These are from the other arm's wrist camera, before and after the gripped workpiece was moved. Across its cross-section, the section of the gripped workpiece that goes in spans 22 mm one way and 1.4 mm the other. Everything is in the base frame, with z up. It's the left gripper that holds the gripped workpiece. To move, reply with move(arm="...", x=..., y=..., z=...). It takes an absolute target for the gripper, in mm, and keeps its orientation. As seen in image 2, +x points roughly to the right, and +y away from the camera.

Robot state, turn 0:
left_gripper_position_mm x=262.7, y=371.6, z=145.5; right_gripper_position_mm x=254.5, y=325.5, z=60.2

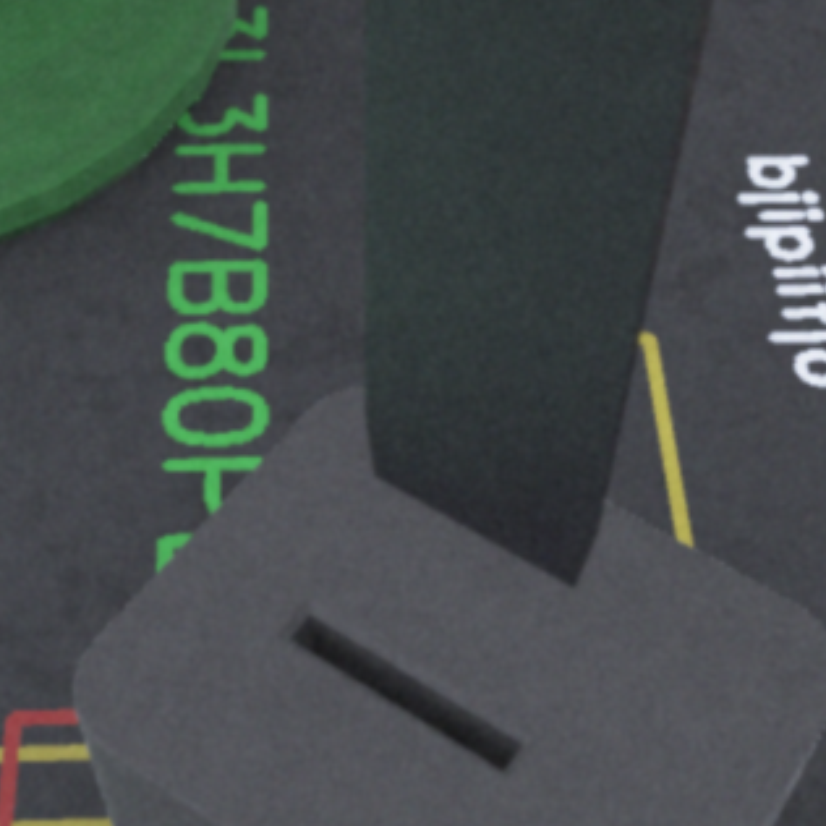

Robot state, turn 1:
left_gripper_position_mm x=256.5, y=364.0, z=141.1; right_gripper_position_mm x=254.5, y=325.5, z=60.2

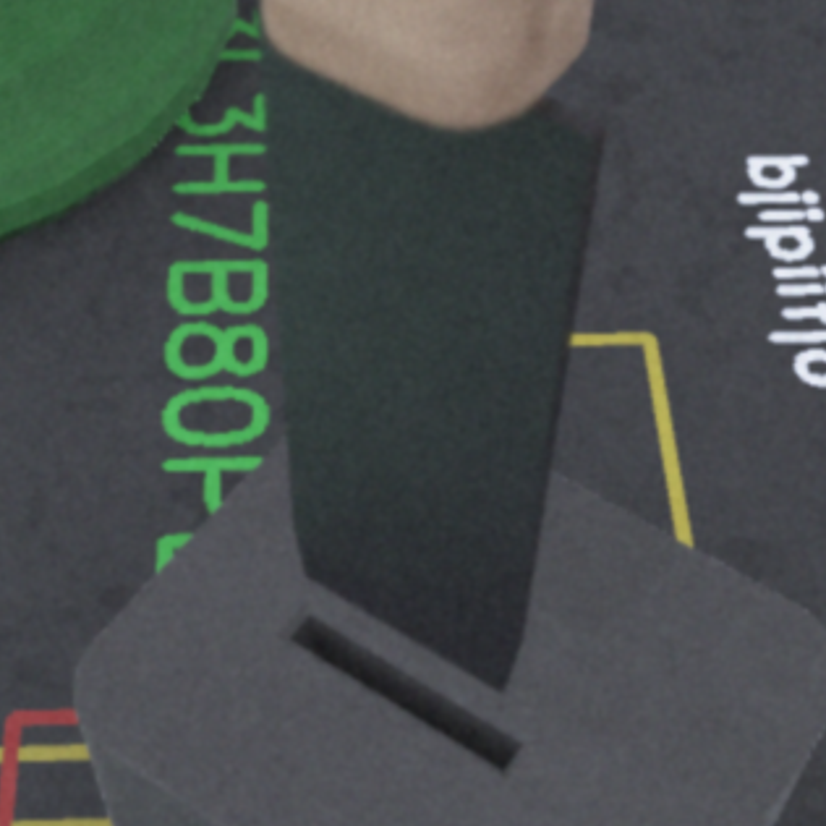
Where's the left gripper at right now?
x=256.5, y=364.0, z=141.1
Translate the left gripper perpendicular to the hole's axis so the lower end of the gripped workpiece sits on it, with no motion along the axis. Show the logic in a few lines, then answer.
Now at x=256.5, y=364.0, z=141.1
Move by x=0.4, y=0.4, z=0.0
x: 256.5 + 0.4 = 256.9
y: 364.0 + 0.4 = 364.4
z: 141.1 + 0.0 = 141.1
=> move(arm="left", x=256.9, y=364.4, z=141.1)
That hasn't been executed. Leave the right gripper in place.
move(arm="right", x=254.5, y=325.5, z=60.2)
